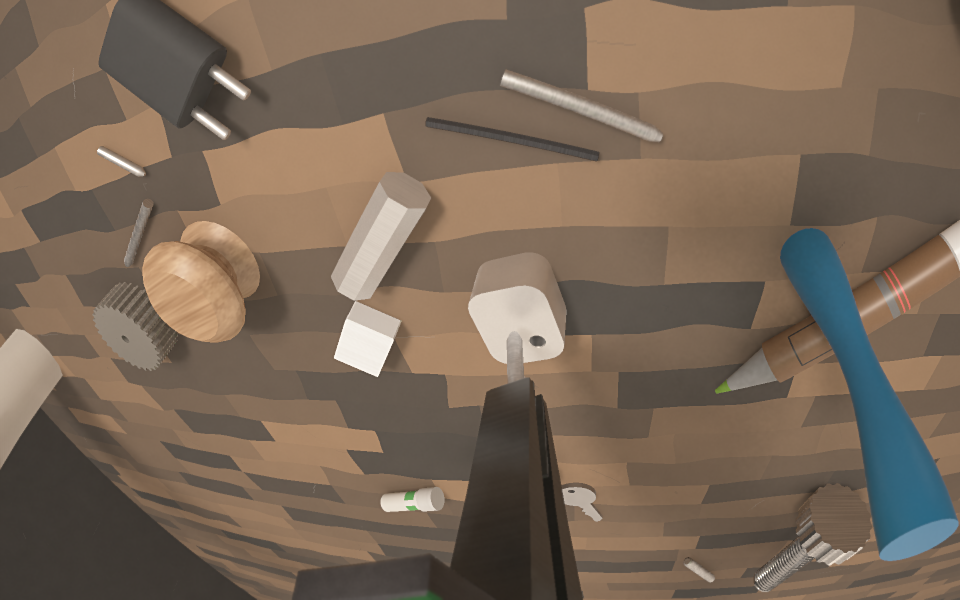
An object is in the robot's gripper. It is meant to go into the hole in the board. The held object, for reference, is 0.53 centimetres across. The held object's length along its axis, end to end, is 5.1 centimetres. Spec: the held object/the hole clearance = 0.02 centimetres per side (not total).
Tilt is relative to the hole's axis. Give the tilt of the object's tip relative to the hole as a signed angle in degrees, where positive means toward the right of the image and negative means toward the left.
-8°

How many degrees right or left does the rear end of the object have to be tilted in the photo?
8° left.

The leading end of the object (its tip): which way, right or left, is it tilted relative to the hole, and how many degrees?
Left, 8°

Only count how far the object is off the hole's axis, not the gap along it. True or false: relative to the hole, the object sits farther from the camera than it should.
False

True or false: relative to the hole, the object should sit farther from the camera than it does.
True

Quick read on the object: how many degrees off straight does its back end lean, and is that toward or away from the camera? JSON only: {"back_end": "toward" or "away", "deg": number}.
{"back_end": "toward", "deg": 4}

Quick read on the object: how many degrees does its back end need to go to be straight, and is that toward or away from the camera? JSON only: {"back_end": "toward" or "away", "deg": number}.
{"back_end": "away", "deg": 4}

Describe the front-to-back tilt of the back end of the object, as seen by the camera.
Leaning toward the camera

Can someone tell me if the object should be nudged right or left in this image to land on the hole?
It should be nudged right.

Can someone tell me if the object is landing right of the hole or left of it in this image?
It's landing left of it.
